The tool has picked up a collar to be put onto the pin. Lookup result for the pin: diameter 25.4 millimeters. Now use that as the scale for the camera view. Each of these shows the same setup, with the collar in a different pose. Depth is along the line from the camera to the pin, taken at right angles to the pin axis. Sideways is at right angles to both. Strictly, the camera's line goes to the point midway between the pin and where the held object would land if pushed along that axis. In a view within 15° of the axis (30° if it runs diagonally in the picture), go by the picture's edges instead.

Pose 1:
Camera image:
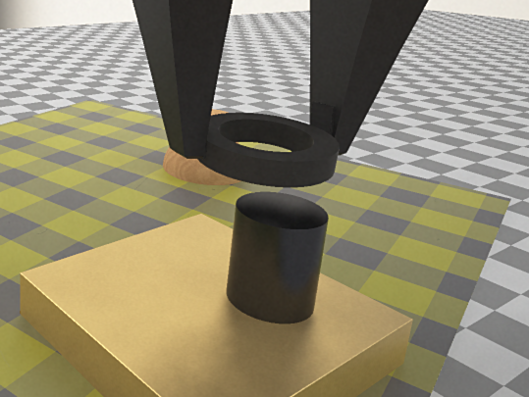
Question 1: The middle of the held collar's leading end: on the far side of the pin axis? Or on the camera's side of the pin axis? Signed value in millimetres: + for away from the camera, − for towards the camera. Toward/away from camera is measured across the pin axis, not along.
11
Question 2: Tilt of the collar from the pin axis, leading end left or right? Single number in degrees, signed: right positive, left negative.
-2
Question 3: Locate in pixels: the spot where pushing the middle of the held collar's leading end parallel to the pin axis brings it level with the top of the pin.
(257, 191)

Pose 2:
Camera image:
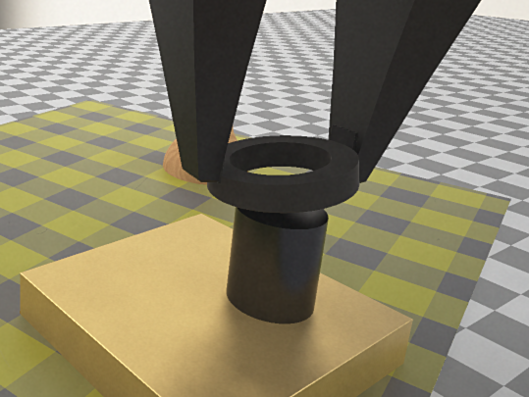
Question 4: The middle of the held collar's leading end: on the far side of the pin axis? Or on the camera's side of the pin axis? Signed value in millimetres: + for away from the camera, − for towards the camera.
1
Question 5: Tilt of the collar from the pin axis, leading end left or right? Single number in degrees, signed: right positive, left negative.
9
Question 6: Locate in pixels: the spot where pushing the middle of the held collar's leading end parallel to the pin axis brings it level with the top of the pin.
(277, 206)

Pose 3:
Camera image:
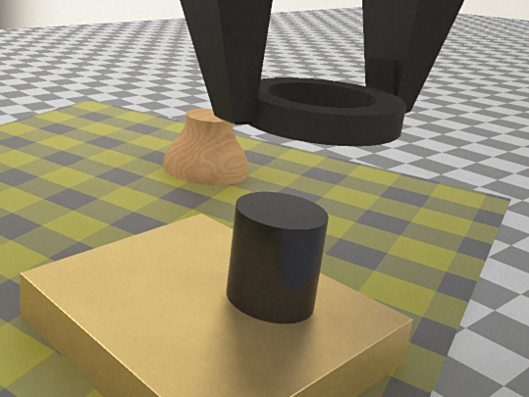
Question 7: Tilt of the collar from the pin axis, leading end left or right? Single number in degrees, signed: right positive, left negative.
0
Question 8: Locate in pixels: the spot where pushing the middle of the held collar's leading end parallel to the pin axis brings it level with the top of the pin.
(303, 212)

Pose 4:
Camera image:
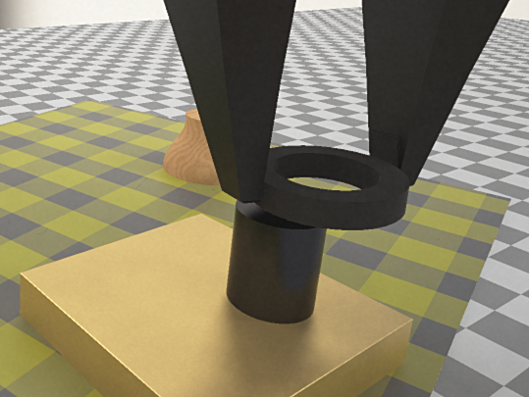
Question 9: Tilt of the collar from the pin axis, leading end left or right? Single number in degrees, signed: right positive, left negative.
2
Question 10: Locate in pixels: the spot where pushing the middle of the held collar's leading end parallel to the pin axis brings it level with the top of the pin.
(319, 215)

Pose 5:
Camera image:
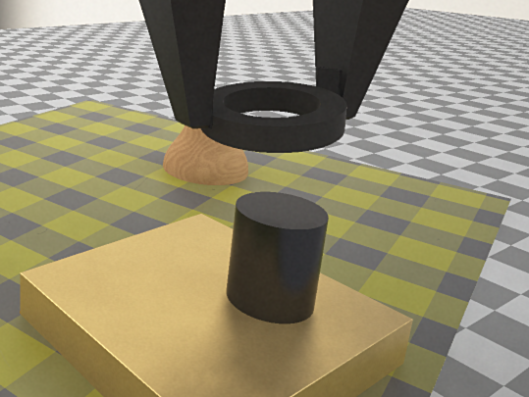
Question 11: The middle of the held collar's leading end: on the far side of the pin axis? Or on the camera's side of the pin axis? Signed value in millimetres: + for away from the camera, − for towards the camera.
13
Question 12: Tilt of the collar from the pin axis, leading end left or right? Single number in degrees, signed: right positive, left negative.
4
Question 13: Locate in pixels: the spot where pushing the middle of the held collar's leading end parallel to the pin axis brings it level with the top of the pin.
(261, 189)
